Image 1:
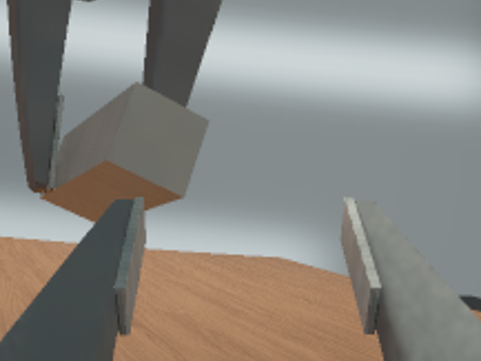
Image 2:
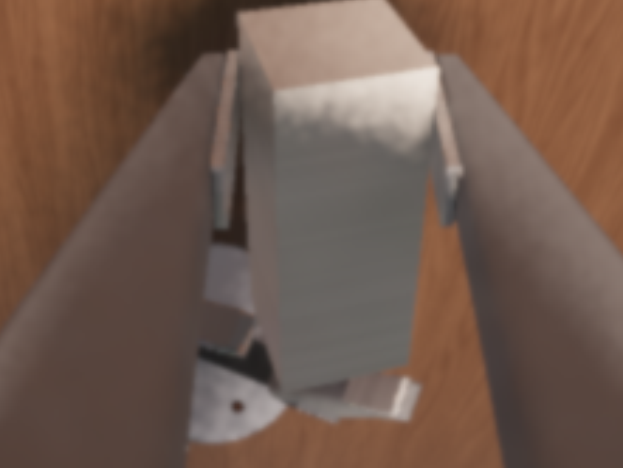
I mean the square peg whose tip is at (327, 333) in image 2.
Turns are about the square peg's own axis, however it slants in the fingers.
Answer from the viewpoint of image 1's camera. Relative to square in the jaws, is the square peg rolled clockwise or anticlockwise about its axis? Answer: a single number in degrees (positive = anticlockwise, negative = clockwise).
-15
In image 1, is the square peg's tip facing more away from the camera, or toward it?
toward
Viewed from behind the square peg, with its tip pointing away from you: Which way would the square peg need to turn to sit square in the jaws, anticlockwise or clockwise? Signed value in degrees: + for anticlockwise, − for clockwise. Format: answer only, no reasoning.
-15
